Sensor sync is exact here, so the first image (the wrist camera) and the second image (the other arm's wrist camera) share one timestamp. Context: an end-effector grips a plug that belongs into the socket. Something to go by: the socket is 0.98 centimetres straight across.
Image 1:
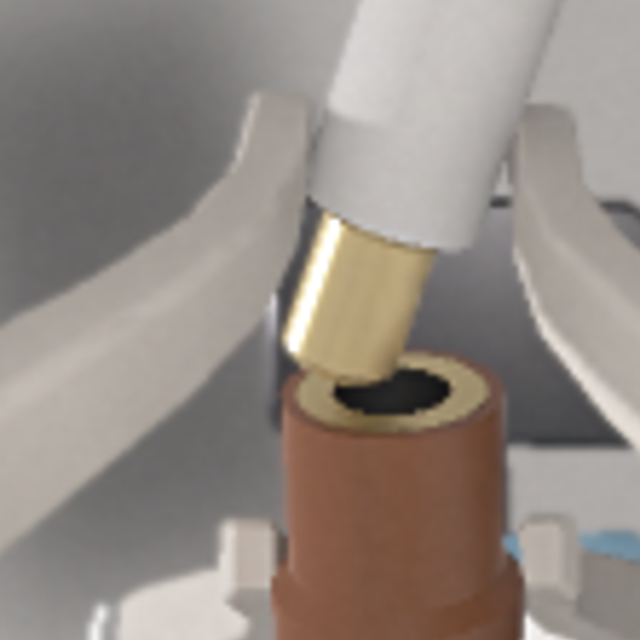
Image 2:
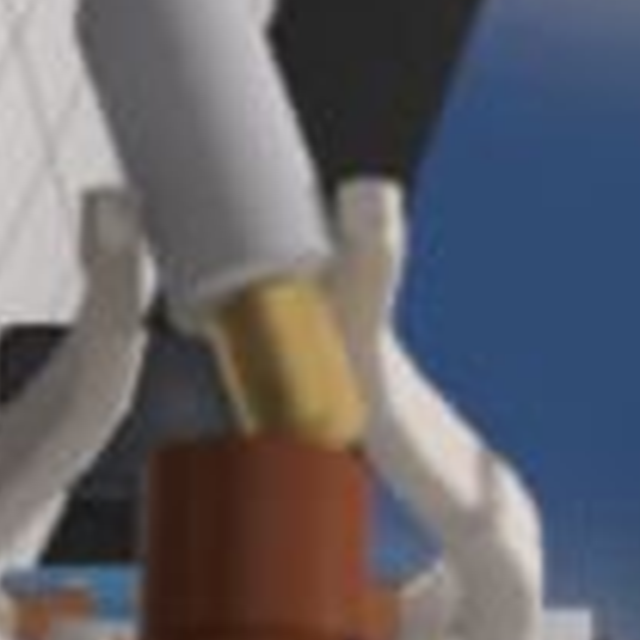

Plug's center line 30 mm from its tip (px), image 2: (199, 123)
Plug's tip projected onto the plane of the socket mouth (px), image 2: (314, 479)
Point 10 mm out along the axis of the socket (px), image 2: (260, 358)

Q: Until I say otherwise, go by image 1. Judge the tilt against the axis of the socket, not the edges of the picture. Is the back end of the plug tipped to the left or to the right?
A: right

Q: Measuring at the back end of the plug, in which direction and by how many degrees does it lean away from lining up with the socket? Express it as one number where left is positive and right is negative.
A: -20°

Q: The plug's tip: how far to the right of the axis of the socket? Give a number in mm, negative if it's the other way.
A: -5

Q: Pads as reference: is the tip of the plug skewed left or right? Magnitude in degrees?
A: Left, 16°
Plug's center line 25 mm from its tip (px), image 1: (434, 81)
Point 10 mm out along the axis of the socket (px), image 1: (389, 275)

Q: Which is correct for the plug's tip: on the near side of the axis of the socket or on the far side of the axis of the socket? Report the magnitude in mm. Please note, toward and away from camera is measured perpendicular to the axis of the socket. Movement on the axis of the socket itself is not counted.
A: 0 mm
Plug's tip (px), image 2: (315, 451)
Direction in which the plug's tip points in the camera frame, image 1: [-0.32, 0.92, 0.24]
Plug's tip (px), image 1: (334, 367)
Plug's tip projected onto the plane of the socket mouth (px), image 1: (335, 394)
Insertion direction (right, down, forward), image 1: [0.02, 0.96, 0.29]
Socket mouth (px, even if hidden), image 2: (256, 475)
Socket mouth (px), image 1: (392, 391)
